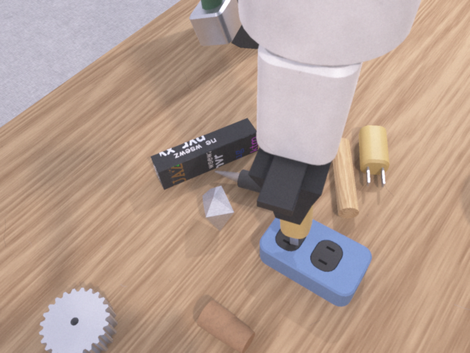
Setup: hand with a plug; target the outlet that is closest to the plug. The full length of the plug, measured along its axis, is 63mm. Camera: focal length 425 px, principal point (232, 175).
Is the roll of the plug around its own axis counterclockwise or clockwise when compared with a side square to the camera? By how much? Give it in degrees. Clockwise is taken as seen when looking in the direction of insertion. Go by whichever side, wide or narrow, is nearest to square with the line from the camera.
clockwise, 15°

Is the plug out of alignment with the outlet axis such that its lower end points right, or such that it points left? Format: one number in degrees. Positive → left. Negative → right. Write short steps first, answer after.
Lower end at (296, 237)
10 mm back along its center line: (296, 230)
If it were straight, that would be at (297, 230)
The difference has a component of 0.7 px left
At about 1.33 px/mm, that's 0.7 / 1.33 = 0.5 mm
Its upper end leans asin(0.5 / 10) = 3° that way, so its lower end points right
Answer: -3

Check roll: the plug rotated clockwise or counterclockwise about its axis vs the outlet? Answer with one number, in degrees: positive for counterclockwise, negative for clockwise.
14
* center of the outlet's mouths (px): (291, 235)
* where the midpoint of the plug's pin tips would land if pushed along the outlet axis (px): (296, 238)
